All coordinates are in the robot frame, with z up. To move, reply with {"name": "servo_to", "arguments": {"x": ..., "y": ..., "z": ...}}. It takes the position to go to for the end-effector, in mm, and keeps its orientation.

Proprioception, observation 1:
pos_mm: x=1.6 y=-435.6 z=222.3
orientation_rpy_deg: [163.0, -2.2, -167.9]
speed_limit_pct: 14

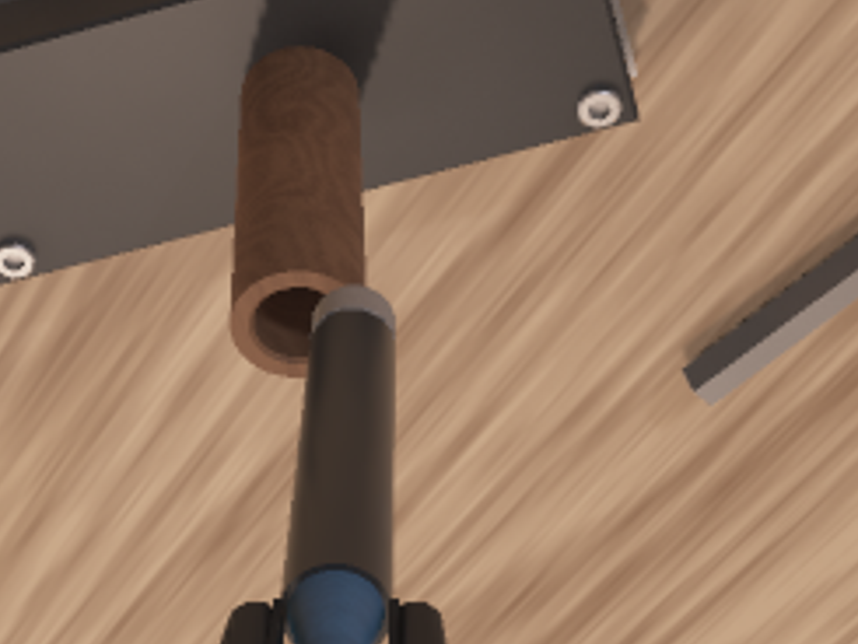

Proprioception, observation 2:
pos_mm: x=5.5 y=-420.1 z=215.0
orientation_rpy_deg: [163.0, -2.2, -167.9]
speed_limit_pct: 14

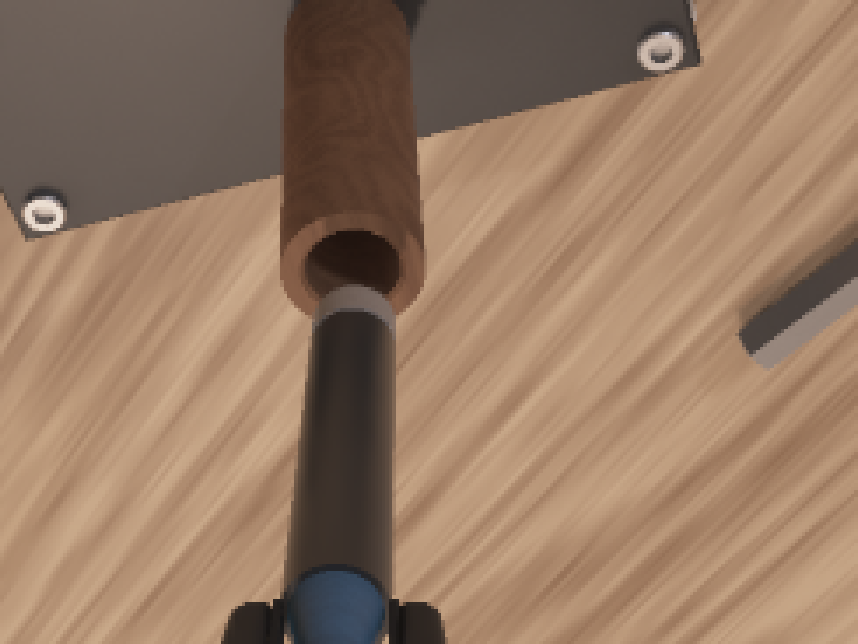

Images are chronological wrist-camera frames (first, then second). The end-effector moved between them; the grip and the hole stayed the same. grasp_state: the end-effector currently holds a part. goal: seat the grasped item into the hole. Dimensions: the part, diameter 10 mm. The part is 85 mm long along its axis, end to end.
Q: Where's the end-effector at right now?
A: x=5.5 y=-420.1 z=215.0
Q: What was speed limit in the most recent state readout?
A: 14%
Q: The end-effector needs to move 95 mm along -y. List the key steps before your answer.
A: Now at x=5.5 y=-420.1 z=215.0
Move by x=0.0 y=-95.0 z=0.0
x: 5.5 + 0.0 = 5.5
y: -420.1 - 95.0 = -515.1
z: 215.0 + 0.0 = 215.0
Final answer: {"name": "servo_to", "arguments": {"x": 5.5, "y": -515.1, "z": 215.0}}
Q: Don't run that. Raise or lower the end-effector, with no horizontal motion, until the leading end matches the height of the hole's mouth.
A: {"name": "servo_to", "arguments": {"x": 5.5, "y": -420.1, "z": 206.5}}
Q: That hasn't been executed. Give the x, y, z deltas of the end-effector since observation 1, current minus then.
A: x=3.9 y=15.5 z=-7.3
